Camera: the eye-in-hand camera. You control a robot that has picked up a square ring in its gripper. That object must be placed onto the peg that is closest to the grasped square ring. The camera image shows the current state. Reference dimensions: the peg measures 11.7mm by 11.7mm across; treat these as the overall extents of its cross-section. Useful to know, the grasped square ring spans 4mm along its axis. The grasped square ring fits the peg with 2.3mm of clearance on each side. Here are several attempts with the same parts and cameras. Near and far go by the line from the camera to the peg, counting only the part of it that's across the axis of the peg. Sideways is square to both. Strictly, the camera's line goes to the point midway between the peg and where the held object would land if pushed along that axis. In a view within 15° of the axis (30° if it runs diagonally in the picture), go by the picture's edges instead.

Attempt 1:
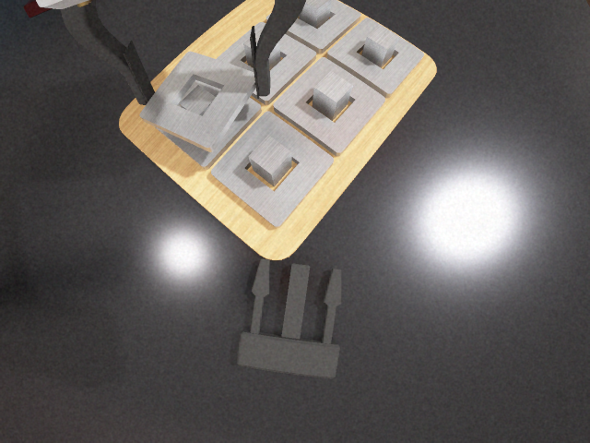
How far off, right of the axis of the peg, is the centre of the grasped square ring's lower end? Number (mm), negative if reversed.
1.2

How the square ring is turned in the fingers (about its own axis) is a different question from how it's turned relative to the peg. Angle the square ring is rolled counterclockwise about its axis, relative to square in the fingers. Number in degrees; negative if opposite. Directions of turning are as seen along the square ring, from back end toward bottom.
-27

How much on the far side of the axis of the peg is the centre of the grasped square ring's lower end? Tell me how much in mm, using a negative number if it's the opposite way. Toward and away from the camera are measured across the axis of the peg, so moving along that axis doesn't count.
-1.1

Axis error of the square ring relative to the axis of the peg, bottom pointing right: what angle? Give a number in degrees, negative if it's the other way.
-1

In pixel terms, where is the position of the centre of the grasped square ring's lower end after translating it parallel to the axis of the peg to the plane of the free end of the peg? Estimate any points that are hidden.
(200, 101)

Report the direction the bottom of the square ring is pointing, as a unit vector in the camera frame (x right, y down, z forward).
[0.00, 0.21, 0.98]

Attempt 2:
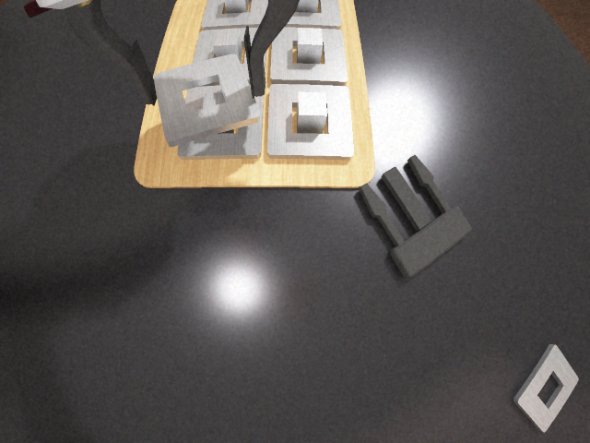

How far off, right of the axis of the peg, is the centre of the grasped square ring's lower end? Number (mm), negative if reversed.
-4.0

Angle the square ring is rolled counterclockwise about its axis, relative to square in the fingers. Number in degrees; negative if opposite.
21

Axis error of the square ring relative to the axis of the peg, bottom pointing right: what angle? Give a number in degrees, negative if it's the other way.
-8

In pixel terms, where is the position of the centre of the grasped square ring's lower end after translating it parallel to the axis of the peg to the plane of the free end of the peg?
(206, 104)

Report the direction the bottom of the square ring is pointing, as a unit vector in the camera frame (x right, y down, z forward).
[-0.13, 0.30, 0.94]

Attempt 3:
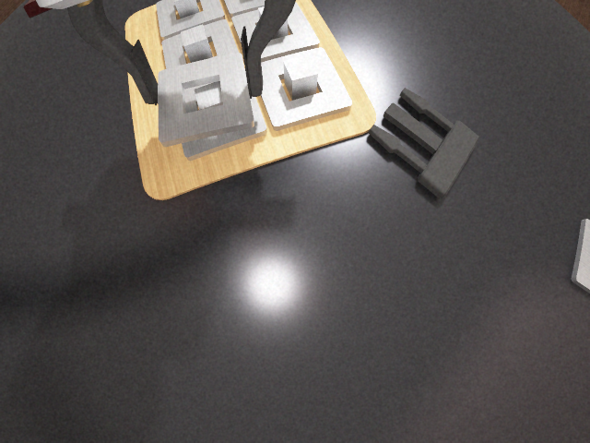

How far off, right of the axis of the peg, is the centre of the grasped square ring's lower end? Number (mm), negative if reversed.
-3.0

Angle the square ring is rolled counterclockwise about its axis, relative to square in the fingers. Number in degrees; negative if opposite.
12

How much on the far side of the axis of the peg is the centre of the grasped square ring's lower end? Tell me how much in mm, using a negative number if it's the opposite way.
-1.9

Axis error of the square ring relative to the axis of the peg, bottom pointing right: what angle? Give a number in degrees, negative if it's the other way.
-2

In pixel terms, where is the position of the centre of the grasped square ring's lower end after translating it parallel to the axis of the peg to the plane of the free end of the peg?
(204, 100)

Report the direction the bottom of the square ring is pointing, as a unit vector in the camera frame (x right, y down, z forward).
[-0.03, 0.24, 0.97]

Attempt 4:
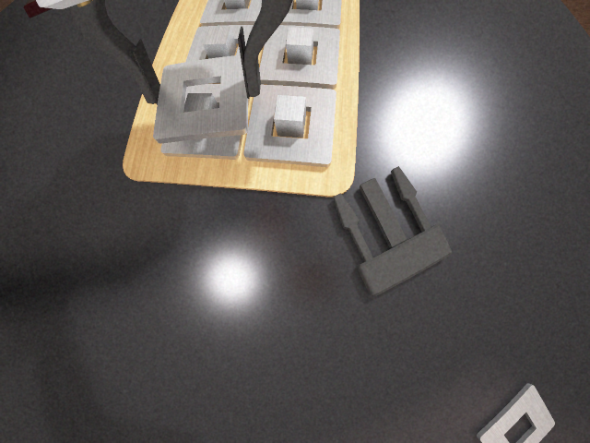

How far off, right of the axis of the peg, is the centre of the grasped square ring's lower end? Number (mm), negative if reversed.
3.4

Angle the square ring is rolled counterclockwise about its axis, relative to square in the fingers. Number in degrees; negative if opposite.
4

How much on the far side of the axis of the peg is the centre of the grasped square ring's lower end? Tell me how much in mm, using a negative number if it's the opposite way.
-3.1

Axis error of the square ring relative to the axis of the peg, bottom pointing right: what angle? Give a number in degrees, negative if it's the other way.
-3

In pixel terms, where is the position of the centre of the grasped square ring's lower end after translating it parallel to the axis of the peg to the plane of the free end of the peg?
(206, 105)

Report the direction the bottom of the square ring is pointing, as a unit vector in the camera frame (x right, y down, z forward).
[0.00, 0.21, 0.98]

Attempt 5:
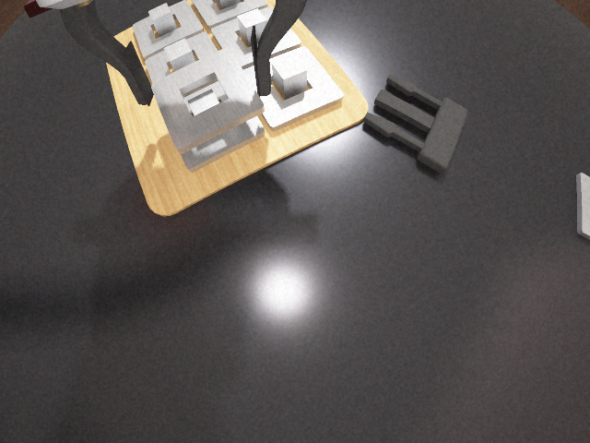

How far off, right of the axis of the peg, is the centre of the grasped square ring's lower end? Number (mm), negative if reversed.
1.4

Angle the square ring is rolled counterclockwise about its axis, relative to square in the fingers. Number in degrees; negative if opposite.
28

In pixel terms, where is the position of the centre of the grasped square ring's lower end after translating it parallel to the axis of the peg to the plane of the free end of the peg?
(207, 102)

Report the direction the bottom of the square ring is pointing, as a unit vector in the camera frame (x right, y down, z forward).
[0.00, 0.21, 0.98]

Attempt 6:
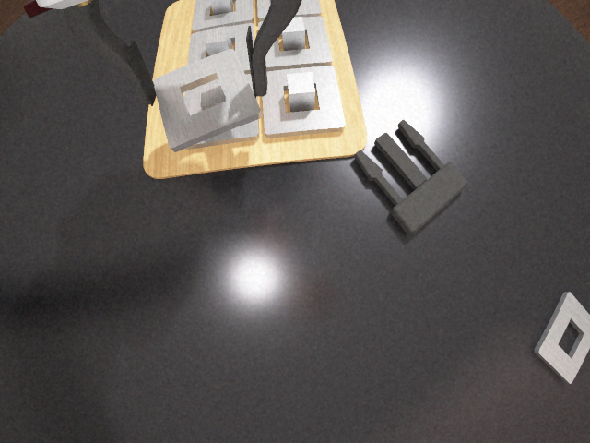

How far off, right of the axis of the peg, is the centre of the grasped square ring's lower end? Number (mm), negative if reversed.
-4.1

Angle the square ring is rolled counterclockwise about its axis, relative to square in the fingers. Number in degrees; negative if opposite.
22

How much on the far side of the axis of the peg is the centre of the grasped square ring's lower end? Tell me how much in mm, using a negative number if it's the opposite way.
-10.3

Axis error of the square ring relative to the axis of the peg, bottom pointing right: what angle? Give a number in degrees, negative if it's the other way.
-2

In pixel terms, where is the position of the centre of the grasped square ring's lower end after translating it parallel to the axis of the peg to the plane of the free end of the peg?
(212, 113)

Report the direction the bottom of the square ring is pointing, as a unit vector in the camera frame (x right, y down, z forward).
[0.00, 0.21, 0.98]
